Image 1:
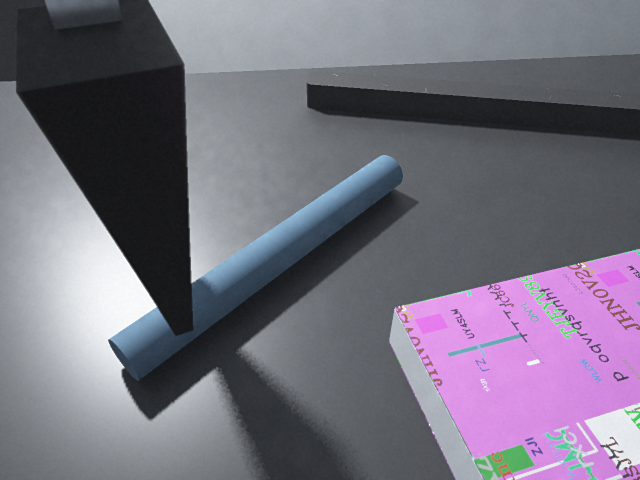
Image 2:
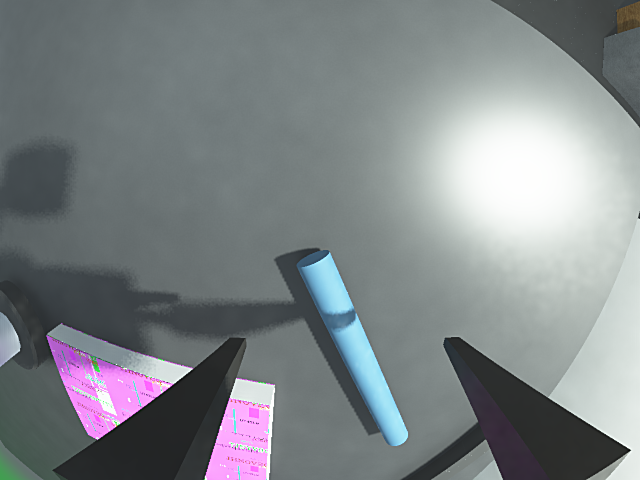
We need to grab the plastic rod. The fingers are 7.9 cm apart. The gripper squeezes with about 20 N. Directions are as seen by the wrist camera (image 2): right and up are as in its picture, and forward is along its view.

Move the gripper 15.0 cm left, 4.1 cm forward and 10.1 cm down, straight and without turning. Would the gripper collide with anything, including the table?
No

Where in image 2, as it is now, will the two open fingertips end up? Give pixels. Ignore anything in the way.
[90, 420] and [173, 448]

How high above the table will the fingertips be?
3.8 cm

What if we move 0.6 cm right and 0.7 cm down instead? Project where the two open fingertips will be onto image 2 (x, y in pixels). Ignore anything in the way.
[262, 359] and [455, 355]

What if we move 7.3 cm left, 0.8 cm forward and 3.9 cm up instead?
[107, 241] and [262, 244]
